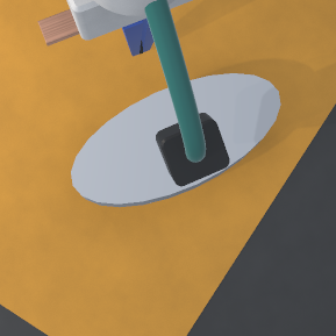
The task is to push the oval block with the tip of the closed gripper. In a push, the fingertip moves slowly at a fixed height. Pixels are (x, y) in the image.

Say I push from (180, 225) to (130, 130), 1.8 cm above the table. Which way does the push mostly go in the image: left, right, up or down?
up

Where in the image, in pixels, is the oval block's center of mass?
(175, 141)

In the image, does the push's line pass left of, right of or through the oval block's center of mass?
Left of it

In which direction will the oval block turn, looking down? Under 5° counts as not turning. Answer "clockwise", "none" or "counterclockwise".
clockwise
